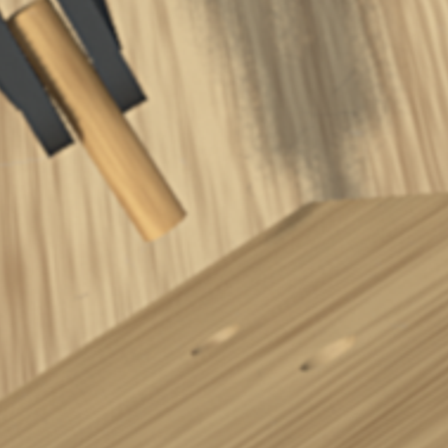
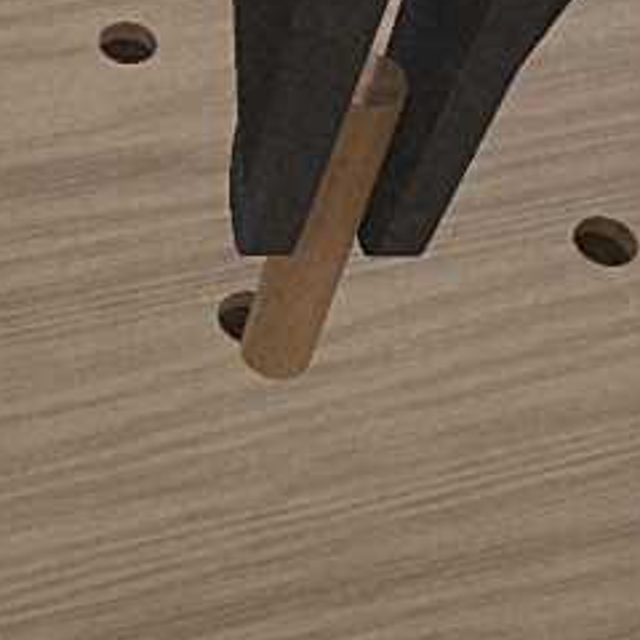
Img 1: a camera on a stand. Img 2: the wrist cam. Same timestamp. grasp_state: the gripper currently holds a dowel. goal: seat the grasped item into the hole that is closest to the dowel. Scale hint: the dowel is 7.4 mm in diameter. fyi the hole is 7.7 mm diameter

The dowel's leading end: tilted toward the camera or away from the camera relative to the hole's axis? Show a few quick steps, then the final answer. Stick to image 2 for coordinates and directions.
If it were straight, the dowel would be seen about 36° from end-on
It's seen about 42° from end-on
Its back end leans 42 - 36 = 6° away from the camera, so its leading end points toward the camera
So: toward
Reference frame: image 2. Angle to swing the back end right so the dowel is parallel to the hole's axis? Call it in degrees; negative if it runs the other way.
-1
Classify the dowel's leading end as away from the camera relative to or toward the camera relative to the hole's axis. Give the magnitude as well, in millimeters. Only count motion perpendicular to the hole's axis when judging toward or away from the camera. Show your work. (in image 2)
Image 2: leading end at [275, 351], hole at [250, 317]
Image 1: leading end at [165, 227], hole at [215, 339]
Let g be the gap along the axis, d the offset away from image 2's camera, and s the offset to the right in image 2
s ≈ 3.5 mm
In image 2 it looks -2.8 mm out along the axis: 0.6 g + 0.8 d - 0.01 s = -2.8
In image 1 it looks 17.4 mm out along the axis: 0.98 g - 0.17 d + 0.06 s = 17.4
Solving: g = 15.0 mm, d = -14.7 mm
So: toward, 14.7 mm
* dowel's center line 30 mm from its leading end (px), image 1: [53, 52]
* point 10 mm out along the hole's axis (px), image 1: [179, 276]
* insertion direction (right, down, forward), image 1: [0.49, 0.87, 0.03]
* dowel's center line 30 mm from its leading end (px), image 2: [345, 140]
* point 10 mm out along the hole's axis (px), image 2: [265, 265]
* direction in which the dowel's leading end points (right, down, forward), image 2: [-0.06, 0.65, 0.76]
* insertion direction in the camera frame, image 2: [-0.01, 0.58, 0.82]
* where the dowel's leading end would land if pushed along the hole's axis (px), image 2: [251, 427]
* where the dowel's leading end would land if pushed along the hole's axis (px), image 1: [216, 317]
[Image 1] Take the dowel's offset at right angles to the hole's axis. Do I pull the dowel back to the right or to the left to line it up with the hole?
left
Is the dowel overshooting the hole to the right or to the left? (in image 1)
right
